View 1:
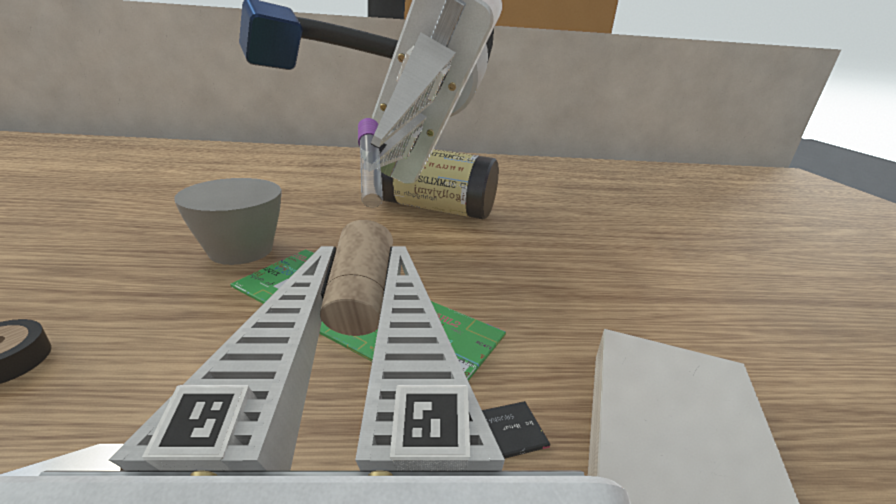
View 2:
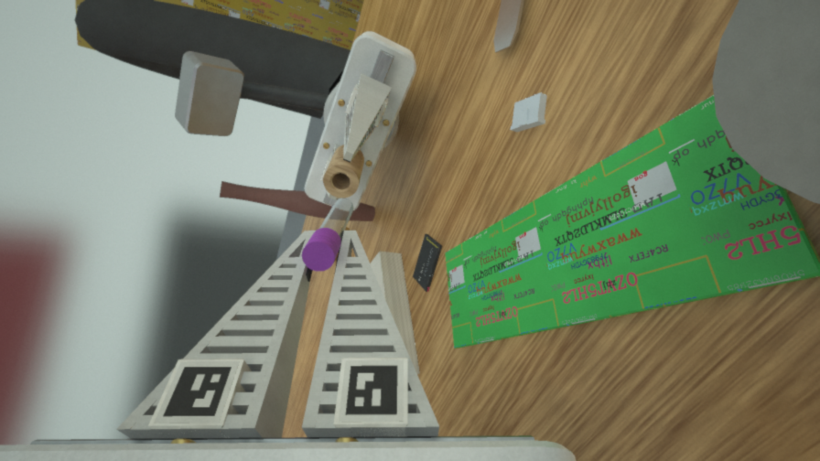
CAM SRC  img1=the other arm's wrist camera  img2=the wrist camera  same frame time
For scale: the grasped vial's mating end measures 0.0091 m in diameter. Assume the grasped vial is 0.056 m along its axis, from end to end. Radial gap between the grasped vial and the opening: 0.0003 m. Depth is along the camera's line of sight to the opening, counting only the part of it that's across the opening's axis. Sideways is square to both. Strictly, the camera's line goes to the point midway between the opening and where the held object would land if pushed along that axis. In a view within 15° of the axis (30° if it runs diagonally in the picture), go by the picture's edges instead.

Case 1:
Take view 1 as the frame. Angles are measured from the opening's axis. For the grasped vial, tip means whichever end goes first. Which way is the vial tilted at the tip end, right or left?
Right
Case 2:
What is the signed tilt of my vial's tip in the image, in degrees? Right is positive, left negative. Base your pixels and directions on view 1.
10°
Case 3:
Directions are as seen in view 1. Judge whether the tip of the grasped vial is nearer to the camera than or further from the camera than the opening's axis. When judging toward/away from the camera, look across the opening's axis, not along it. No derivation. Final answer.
Further
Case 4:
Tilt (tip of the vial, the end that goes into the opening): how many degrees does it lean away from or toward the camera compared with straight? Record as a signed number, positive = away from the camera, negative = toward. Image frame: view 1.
2°
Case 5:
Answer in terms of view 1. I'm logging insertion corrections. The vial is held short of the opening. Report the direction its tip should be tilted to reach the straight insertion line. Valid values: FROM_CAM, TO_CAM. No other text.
TO_CAM
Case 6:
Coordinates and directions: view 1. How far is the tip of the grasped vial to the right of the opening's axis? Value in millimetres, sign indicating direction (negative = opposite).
-1.1
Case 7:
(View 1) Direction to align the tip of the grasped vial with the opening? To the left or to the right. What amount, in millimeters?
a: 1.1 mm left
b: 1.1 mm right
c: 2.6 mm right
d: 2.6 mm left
b
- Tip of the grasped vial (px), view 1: (372, 200)
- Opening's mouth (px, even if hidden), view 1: (367, 239)
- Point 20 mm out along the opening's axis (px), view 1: (373, 205)
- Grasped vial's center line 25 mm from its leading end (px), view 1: (370, 164)
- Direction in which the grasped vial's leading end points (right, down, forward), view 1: [0.15, 0.75, -0.64]
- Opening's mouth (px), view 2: (340, 182)
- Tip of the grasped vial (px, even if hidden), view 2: (344, 206)
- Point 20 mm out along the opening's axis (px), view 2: (335, 198)
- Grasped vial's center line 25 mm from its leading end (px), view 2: (334, 224)
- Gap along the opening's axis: 29.5 mm
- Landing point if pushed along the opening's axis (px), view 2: (351, 181)
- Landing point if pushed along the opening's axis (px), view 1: (362, 249)
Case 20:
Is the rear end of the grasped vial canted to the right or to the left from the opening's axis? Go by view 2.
Left
